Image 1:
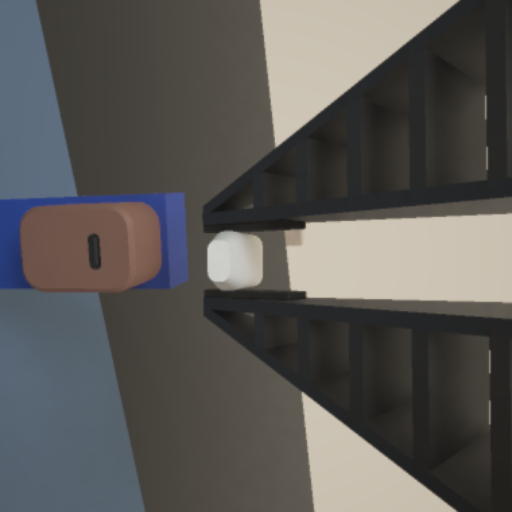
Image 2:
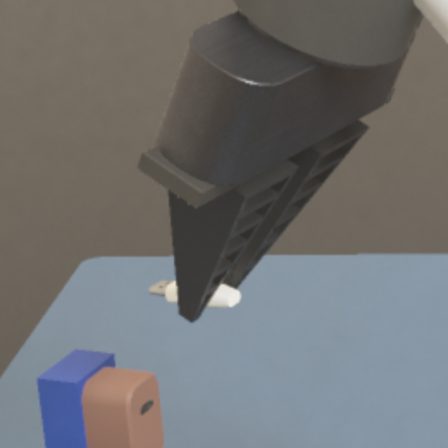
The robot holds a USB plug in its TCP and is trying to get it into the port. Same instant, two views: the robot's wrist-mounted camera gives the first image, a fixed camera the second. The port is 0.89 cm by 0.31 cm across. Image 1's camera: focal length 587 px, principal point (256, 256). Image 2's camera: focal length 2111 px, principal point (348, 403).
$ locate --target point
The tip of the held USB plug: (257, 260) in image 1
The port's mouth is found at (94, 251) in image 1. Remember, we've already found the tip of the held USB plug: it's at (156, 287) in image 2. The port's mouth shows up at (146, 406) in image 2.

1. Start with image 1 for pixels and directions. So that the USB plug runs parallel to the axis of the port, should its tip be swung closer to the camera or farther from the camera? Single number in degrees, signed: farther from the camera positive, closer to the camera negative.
-3

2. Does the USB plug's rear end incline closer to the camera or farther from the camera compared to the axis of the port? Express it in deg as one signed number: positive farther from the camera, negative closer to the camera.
-3

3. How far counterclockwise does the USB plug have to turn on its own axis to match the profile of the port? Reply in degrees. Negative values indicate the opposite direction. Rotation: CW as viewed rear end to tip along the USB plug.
0

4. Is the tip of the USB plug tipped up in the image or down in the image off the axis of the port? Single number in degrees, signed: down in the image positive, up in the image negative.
7

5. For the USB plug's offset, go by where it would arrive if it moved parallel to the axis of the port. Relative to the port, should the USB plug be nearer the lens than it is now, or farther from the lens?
Farther

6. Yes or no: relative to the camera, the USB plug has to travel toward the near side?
No

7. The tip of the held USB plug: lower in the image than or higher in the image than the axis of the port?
Lower

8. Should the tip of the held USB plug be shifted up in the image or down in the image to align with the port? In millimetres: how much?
13.3 mm up
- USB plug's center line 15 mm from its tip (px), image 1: (239, 260)
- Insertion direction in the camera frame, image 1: [0.22, -0.12, 0.97]
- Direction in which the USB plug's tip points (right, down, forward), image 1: [0.22, 0.01, 0.98]
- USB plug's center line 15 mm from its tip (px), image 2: (195, 293)
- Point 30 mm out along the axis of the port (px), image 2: (230, 417)
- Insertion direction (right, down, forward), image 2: [-0.92, -0.11, 0.38]
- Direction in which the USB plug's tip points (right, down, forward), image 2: [-0.86, -0.15, 0.48]
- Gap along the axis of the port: 6.9 mm
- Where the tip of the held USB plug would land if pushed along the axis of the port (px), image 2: (136, 285)
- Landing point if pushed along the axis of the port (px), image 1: (263, 256)
